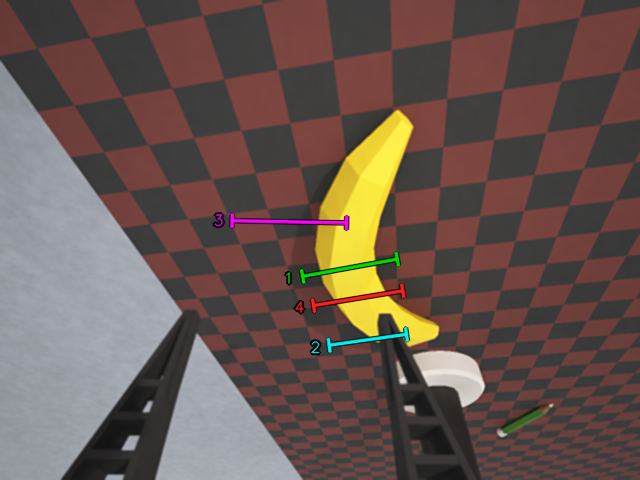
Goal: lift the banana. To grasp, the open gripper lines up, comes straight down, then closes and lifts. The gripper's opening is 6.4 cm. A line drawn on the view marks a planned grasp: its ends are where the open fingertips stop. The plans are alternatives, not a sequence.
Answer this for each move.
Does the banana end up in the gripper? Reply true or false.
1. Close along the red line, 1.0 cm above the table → true
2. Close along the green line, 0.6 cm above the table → true
